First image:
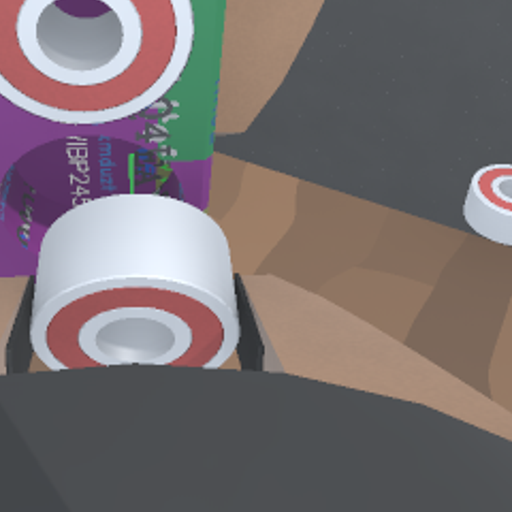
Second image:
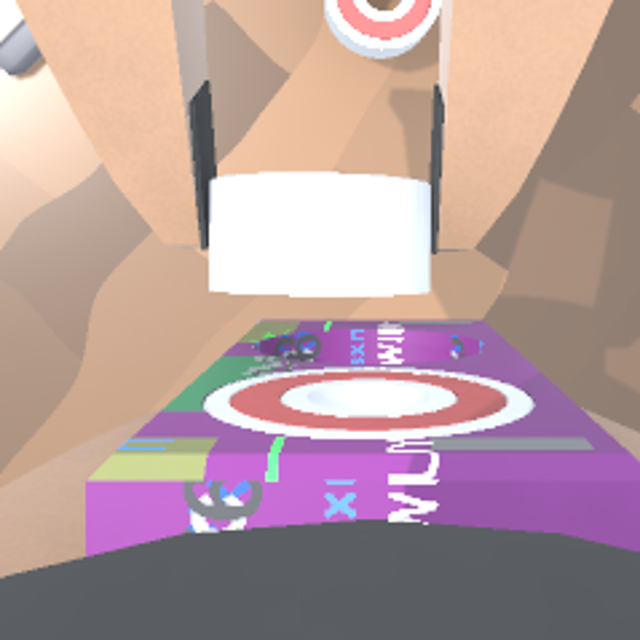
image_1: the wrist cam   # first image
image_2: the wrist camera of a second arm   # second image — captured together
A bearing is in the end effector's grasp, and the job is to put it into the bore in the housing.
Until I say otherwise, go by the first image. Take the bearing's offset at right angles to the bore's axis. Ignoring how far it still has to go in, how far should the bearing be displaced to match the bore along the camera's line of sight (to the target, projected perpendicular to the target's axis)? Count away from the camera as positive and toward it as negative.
-5.6 mm
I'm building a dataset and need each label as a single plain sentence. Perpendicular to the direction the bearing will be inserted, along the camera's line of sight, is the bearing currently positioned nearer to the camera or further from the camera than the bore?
It is positioned further from the camera.
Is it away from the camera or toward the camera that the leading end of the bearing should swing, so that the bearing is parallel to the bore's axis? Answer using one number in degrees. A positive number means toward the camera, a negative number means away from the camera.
-2.2
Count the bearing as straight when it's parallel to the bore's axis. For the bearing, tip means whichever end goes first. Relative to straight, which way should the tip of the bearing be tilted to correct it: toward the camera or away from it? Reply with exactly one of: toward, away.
away
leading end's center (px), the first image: (134, 259)
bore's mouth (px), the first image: (91, 207)
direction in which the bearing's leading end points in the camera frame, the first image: [-0.02, -0.67, 0.74]
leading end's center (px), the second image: (320, 289)
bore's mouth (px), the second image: (369, 344)
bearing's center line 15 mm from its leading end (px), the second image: (321, 195)
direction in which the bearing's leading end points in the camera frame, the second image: [-0.01, 1.00, -0.02]
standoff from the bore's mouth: 0.78 cm
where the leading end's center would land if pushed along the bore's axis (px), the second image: (320, 338)
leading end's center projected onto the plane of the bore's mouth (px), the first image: (134, 228)
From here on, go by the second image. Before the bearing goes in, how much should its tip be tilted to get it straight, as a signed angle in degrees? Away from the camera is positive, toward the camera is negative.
+2.2°
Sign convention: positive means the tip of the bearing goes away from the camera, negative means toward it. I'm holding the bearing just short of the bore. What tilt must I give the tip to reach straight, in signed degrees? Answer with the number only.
2.2
